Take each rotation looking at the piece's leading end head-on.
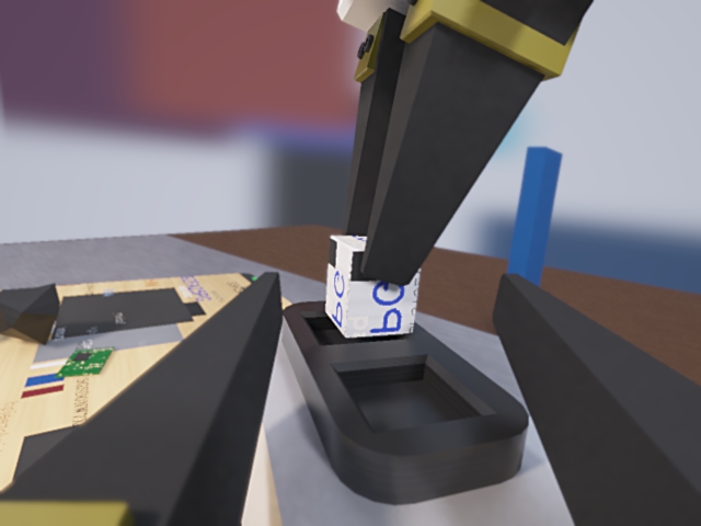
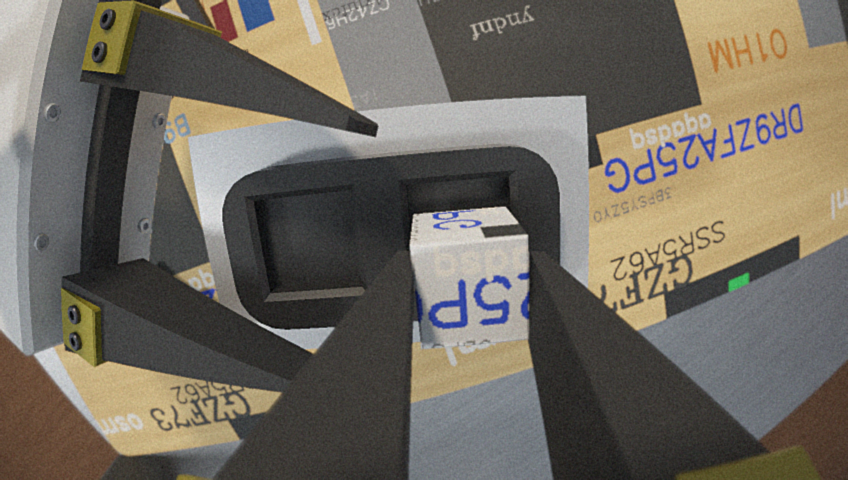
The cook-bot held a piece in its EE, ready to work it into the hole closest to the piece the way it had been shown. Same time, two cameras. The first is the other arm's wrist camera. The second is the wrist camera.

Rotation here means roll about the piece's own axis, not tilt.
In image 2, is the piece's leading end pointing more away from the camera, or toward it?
Away

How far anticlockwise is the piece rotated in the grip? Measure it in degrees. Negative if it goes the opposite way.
-5.5

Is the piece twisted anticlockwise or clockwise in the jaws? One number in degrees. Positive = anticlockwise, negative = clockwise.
-5.5

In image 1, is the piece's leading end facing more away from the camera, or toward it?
Away
